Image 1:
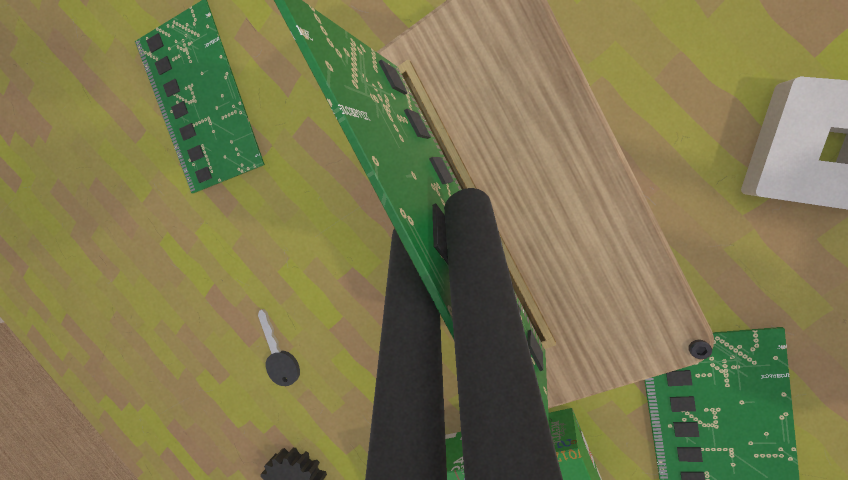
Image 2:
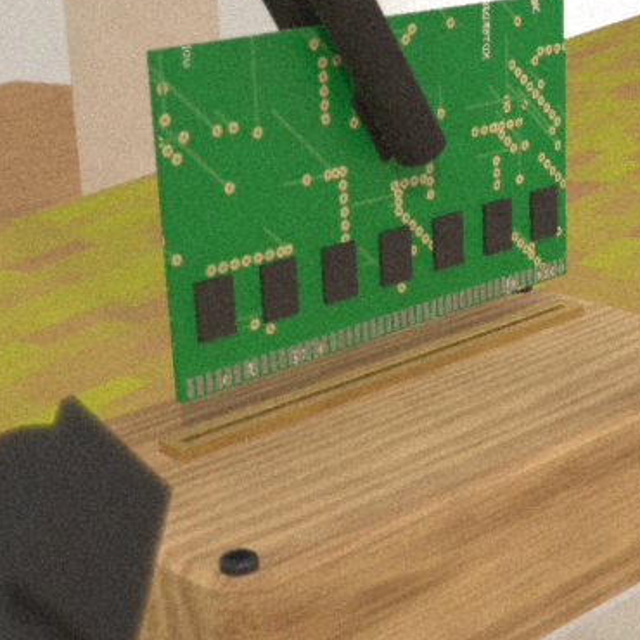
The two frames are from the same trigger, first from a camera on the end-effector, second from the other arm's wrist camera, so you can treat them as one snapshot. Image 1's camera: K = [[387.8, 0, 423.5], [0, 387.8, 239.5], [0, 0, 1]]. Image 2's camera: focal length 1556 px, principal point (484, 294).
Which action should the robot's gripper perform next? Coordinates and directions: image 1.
It's lined up and straight, so slide it straight in.
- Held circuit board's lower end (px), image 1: (470, 212)
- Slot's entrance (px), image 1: (473, 209)
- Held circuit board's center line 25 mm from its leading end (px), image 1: (454, 223)
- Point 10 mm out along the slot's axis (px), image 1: (468, 213)
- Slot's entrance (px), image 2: (394, 364)
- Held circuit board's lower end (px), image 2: (393, 330)
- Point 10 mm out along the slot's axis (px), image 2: (392, 315)
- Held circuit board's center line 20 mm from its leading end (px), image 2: (389, 230)
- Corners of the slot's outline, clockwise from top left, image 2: (188, 435), (554, 305), (561, 307), (195, 438)
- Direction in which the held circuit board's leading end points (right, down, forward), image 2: [0.02, 0.95, 0.30]
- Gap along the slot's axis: 0.69 cm
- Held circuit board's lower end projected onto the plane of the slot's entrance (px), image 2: (394, 364)
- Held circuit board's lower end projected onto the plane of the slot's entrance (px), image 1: (474, 209)
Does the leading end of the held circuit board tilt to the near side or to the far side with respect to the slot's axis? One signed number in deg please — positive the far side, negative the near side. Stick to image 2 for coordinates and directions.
0
